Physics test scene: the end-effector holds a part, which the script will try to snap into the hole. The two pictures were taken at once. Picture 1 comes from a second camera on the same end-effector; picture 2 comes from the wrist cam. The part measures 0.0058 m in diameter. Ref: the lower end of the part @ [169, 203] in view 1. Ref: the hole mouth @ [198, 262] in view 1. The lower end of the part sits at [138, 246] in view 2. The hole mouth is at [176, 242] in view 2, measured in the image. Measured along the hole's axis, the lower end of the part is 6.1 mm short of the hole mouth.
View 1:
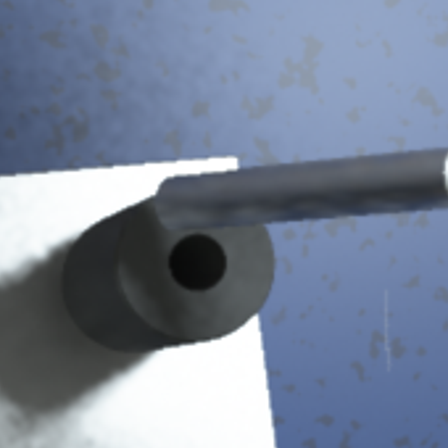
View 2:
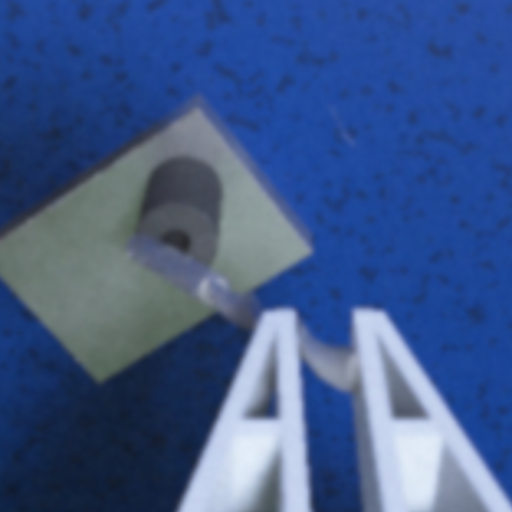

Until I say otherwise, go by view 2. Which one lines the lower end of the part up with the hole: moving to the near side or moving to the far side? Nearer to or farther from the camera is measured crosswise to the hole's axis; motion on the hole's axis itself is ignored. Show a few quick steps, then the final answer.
View 2: leading end at [138, 246], hole at [176, 242]
View 1: leading end at [169, 203], hole at [198, 262]
Let g be the gap along the axis, d the offset away from view 2's camera, and s the offset to the right in view 2
s ≈ -7.2 mm
In view 2 it looks 1.9 mm out along the axis: 0.5 g + 0.87 d + 0.03 s = 1.9
In view 1 it looks -0.9 mm out along the axis: 0.31 g - 0.8 d + 0.51 s = -0.9
Solving: g = 6.1 mm, d = -1.1 mm
So: Far side

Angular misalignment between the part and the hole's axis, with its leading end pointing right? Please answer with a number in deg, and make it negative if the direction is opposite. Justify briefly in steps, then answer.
Leading end at [138, 246]
50 mm back along its center line: [258, 316]
If it were straight, that would be at [102, 407]
The difference has a component of 135.6 px right
At about 6.38 px/mm, that's 135.6 / 6.38 = 21.3 mm
Its tail end leans asin(21.3 / 50) = 25° that way, so its leading end points left
So: -25

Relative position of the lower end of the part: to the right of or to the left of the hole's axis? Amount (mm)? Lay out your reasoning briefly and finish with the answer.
Leading end at [138, 246], hole at [176, 242]
Gap along the axis ≈ 6.1 mm
Pushed straight in, it lands at [142, 231]
Its miss has a component of 35.3 px left
Scale that way ≈ 4.88 px/mm
Offset = 35.3 / 4.88 = 7.2 mm
So: Left, 7.2 mm

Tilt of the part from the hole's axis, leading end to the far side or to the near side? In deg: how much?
Far side, 21°

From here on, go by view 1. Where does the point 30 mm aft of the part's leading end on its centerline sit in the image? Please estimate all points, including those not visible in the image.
[420, 180]

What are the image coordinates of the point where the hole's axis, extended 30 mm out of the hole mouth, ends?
[301, 230]

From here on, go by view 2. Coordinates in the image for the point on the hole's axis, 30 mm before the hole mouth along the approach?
[162, 325]

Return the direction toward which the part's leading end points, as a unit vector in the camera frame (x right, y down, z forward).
[-0.46, -0.11, 0.88]

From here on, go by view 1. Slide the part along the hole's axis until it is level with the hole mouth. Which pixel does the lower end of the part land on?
[152, 210]
